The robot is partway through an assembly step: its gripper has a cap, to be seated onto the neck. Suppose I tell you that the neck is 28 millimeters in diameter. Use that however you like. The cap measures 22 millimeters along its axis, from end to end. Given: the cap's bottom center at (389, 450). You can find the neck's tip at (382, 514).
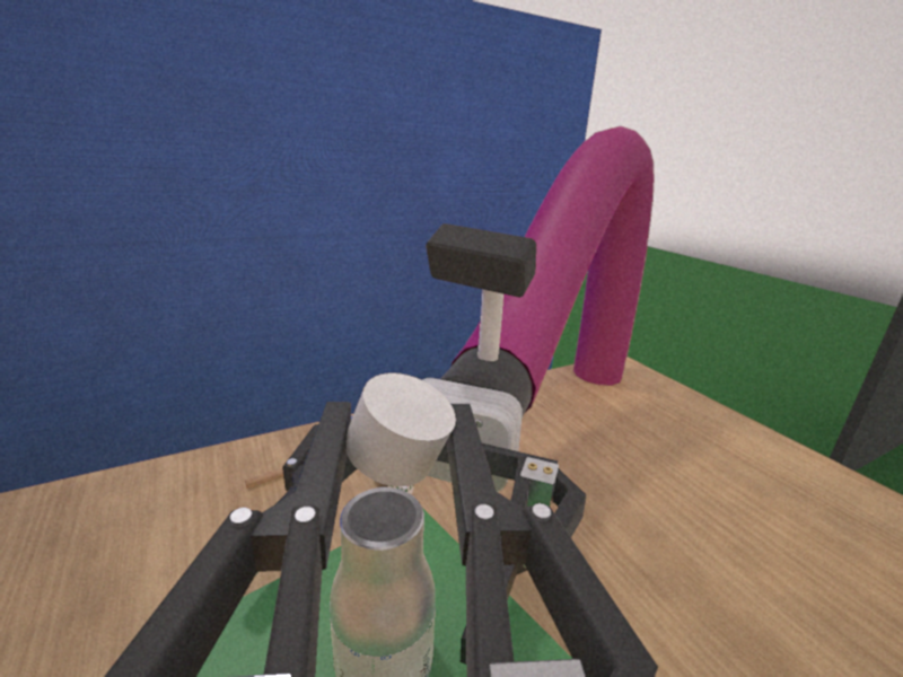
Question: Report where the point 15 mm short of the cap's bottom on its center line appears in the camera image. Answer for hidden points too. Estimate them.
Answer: (403, 418)
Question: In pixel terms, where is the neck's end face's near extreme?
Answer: (382, 546)
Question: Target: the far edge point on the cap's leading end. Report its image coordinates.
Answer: (390, 419)
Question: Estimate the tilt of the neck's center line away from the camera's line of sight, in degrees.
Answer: 46
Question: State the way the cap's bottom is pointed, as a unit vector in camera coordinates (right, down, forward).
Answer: [-0.38, 0.81, 0.45]
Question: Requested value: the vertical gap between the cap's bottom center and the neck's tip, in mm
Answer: 15.7
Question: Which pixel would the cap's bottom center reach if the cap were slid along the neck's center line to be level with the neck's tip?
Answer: (389, 485)
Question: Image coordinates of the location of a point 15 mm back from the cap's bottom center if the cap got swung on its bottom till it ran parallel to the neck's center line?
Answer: (389, 413)
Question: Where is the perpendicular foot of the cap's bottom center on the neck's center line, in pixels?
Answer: (381, 477)
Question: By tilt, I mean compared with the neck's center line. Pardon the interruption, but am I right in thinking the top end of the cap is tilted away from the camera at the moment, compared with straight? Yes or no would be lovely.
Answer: No
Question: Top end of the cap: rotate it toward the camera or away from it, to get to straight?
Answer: Away
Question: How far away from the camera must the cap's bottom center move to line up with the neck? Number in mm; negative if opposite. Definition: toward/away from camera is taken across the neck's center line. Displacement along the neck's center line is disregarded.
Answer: -14.2
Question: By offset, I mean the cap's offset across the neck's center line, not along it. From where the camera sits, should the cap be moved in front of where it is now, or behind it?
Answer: in front
